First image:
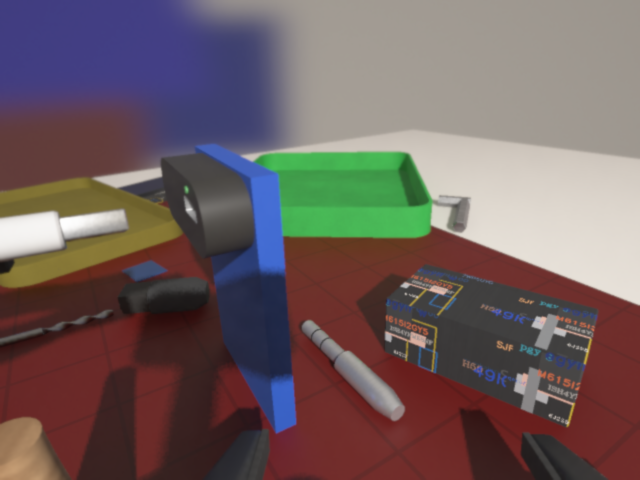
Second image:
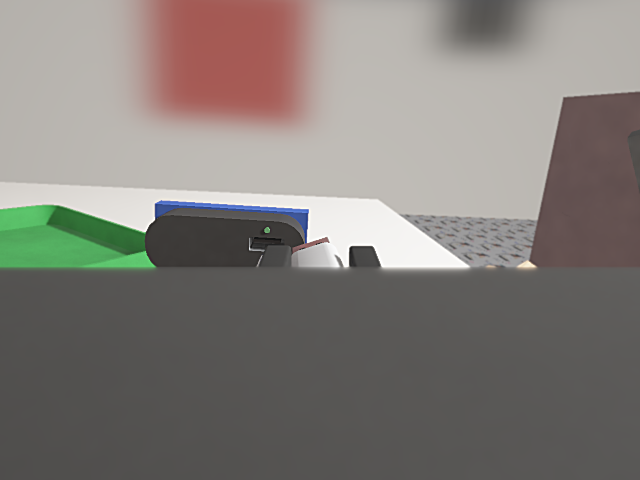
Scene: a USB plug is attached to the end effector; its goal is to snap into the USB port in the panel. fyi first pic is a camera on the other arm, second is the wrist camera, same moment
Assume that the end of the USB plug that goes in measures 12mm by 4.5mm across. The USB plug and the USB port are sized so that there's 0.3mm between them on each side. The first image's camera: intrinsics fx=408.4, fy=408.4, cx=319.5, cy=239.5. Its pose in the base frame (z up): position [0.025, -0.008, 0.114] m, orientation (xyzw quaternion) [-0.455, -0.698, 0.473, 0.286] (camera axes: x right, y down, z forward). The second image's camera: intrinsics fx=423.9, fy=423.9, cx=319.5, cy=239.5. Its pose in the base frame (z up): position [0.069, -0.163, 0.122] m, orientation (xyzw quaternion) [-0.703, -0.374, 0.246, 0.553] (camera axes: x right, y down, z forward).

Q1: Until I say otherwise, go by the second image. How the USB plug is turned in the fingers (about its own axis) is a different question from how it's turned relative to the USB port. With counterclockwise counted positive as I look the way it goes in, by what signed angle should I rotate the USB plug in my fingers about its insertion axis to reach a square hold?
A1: -17°
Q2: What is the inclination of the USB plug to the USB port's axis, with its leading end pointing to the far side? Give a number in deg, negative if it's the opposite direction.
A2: +3
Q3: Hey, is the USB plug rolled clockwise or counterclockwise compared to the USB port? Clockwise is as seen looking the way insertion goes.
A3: counterclockwise
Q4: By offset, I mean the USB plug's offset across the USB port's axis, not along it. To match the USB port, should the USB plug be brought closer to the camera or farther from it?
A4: Farther
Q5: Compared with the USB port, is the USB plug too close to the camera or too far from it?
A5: Too close
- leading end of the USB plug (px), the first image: (124, 221)
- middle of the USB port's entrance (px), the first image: (190, 208)
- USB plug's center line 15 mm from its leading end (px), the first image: (45, 233)
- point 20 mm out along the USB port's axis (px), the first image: (111, 222)
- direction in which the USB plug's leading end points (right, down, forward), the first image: [0.85, -0.19, 0.49]
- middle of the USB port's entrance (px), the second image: (266, 244)
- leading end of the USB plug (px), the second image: (311, 248)
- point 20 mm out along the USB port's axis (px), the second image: (260, 262)
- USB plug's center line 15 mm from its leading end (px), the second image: (314, 261)
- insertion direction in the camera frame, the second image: [-0.03, -0.27, 0.96]
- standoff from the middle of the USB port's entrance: 17.5 mm
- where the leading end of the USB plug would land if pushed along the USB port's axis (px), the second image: (311, 234)
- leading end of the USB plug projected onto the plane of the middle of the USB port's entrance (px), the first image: (202, 207)
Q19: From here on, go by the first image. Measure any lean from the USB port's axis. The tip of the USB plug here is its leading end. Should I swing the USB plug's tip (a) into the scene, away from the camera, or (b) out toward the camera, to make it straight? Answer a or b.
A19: b
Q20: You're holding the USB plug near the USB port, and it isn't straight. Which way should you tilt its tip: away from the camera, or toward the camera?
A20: toward
